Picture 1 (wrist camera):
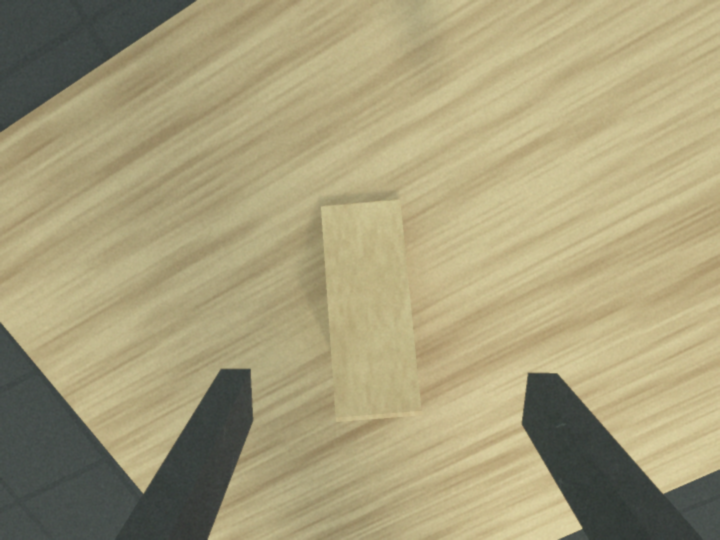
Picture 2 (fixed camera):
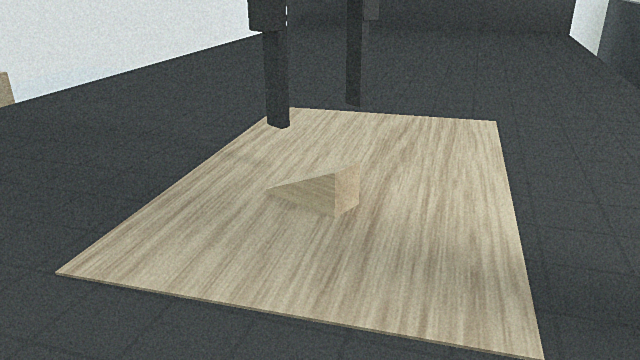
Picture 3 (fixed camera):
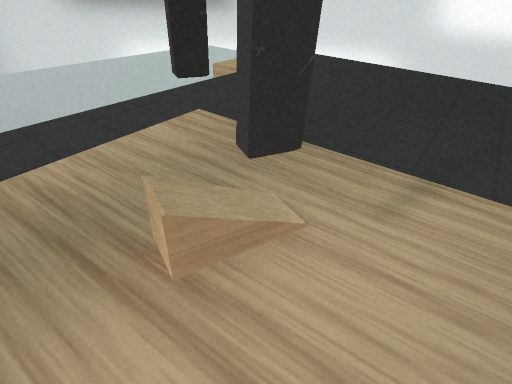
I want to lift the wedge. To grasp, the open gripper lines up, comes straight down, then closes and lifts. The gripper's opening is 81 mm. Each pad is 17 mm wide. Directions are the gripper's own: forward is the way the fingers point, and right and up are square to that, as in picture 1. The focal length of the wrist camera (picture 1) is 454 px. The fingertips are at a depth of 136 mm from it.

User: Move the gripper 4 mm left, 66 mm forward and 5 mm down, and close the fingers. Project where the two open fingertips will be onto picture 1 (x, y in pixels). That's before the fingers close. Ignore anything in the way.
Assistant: (279, 323) and (461, 326)

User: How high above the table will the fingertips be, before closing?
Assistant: 12 mm

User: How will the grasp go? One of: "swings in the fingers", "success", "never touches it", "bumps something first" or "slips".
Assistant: success

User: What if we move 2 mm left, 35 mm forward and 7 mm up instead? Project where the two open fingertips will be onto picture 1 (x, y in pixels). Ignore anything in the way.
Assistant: (268, 326) and (486, 329)

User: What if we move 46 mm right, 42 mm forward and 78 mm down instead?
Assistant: (388, 505) and (574, 507)

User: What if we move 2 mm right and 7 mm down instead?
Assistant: (261, 412) and (527, 415)

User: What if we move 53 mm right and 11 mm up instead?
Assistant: (433, 360) and (707, 364)

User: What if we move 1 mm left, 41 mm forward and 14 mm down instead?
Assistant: (276, 370) and (481, 372)

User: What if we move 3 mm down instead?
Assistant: (253, 402) and (521, 405)

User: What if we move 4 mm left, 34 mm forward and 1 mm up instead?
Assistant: (264, 341) and (481, 344)
